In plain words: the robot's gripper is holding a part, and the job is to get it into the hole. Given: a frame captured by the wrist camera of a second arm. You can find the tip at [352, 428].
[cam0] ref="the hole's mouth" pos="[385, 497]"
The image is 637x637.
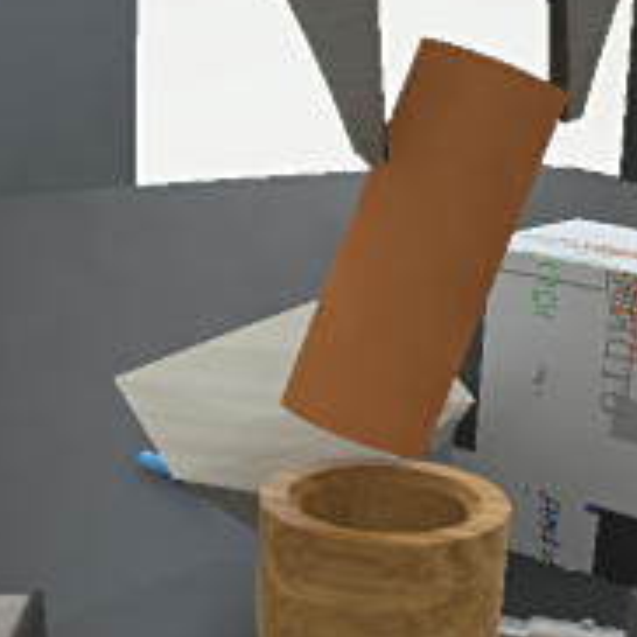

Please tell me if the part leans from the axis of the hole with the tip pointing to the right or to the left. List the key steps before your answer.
Tip at [352, 428]
50 mm back along its center line: [465, 141]
If it were straight, that would be at [366, 120]
The difference has a component of 101.1 px to the right
At about 6.45 px/mm, that's 101.1 / 6.45 = 15.7 mm
Its upper end leans asin(15.7 / 50) = 18° that way, so its tip points to the left
So: left

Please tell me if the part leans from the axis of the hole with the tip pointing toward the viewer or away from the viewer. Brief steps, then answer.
If it were straight, the part would be seen about 72° from end-on
It's seen about 81° from end-on
Its upper end leans 81 - 72 = 9° away from the viewer, so its tip points toward the viewer
So: toward

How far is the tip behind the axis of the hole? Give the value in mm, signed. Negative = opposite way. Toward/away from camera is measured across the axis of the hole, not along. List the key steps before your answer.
Tip at [352, 428], hole at [385, 497]
Gap along the axis ≈ 6.7 mm
Pushed straight in, it lands at [350, 467]
Its miss has a component of 28.1 px away from the viewer
Scale that way ≈ 2.09 px/mm
Offset = 28.1 / 2.09 = 13.4 mm
So: +13.4

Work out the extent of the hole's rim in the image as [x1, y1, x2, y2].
[300, 469, 469, 528]

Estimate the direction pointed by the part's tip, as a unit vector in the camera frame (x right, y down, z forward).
[-0.36, 0.89, 0.30]

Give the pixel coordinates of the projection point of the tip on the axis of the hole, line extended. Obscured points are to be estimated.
[387, 456]

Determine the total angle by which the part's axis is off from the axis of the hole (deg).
20°
